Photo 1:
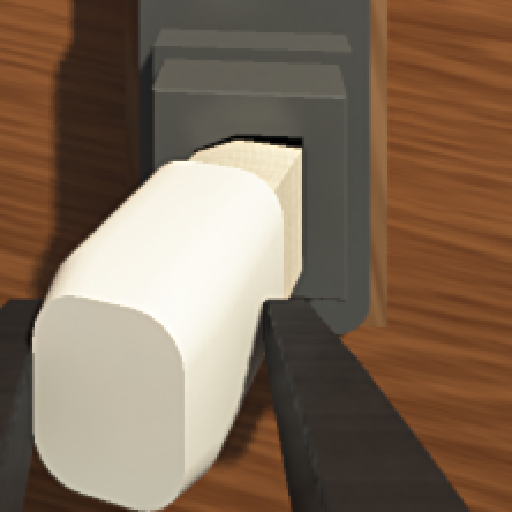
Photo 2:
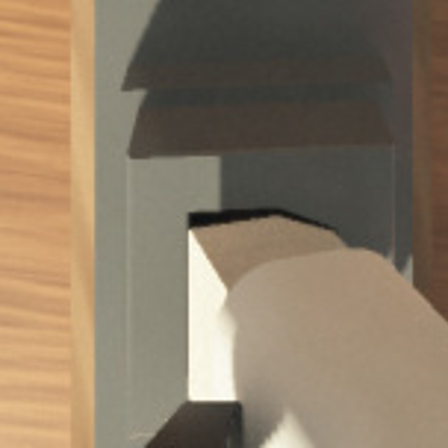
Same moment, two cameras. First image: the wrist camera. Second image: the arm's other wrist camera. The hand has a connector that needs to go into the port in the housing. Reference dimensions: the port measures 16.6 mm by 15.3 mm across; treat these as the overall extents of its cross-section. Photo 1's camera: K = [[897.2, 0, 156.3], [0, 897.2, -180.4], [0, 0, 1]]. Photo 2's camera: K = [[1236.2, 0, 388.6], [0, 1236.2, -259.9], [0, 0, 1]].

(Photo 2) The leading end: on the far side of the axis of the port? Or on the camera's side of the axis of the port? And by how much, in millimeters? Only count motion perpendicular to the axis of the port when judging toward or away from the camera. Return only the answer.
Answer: 0.0 mm
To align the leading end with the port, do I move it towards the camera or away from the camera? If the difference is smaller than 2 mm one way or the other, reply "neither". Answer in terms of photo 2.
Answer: neither
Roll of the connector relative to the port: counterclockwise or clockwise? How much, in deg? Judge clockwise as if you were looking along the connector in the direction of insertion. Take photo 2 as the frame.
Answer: 0°
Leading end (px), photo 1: (248, 200)
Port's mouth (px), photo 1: (248, 194)
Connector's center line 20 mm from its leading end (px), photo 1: (201, 267)
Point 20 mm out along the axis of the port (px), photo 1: (243, 264)
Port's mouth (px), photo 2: (262, 289)
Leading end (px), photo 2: (262, 298)
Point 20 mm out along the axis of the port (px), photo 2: (269, 392)
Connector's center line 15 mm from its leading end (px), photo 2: (309, 369)
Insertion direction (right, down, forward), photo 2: [-0.13, 0.00, 0.99]
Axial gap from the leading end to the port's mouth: 2.0 mm
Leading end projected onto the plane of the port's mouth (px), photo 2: (261, 290)
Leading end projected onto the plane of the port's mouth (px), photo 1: (249, 194)
